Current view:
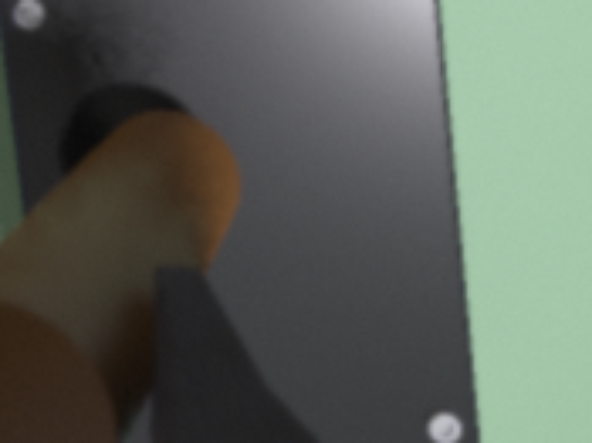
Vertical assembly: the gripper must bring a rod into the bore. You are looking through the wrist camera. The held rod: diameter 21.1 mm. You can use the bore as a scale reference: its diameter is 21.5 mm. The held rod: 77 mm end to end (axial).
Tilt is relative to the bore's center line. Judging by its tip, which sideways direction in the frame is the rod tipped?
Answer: Right
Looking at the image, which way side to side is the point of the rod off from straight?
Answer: Right
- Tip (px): [167, 180]
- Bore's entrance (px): [130, 152]
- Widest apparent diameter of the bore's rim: 136 px
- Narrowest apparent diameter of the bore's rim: 129 px
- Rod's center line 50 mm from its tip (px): [78, 303]
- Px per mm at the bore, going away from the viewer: 6.1
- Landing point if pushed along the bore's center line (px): [168, 158]
